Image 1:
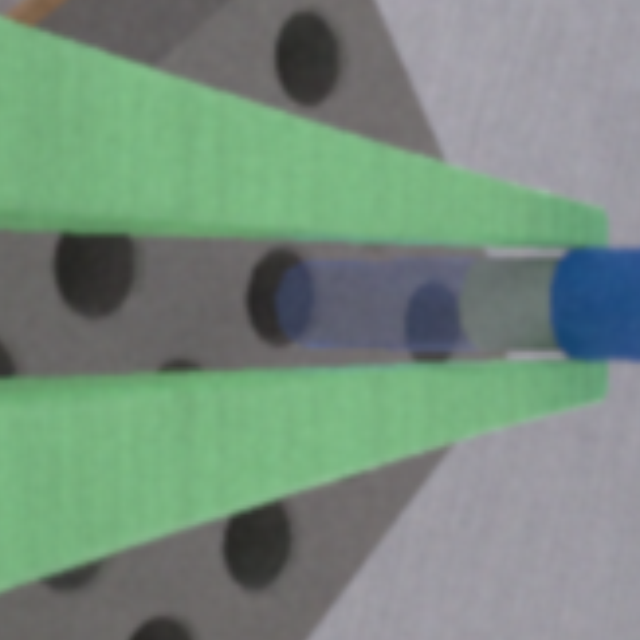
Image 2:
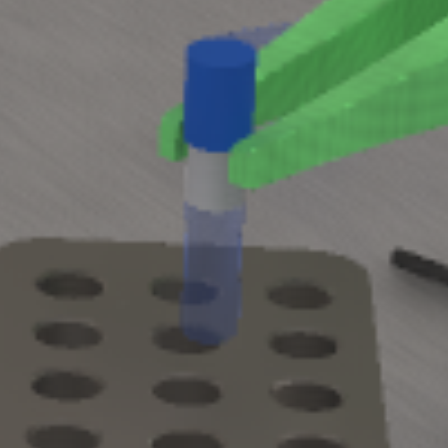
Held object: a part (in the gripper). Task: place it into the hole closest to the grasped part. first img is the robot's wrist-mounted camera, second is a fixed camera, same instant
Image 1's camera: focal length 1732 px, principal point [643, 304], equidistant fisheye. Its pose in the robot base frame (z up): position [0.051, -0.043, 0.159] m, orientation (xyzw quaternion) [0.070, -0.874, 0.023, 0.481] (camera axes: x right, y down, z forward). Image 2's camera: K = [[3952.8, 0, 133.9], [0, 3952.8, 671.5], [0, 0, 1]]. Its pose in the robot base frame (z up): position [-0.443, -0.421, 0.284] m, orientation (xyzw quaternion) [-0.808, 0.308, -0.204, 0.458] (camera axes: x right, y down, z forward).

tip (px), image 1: [301, 304]
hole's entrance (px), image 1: [285, 298]
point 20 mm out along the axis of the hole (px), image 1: [437, 303]
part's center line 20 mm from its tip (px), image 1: [472, 304]
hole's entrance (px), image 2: [187, 388]
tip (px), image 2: [209, 331]
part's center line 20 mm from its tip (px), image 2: [214, 208]
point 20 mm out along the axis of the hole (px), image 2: [194, 261]
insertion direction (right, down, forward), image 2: [-0.05, 0.87, 0.50]
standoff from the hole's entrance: 7.2 mm
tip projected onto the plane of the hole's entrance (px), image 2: [206, 377]
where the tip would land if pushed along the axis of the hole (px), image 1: [249, 302]
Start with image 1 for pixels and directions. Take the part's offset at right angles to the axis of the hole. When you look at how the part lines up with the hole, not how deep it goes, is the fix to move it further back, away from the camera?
Yes
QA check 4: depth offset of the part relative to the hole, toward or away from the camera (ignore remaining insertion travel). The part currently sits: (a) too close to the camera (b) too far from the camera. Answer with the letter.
a
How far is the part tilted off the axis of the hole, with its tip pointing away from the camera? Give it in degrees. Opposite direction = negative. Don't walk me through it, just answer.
-4
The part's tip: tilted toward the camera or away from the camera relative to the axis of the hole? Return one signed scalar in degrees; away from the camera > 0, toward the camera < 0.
-4
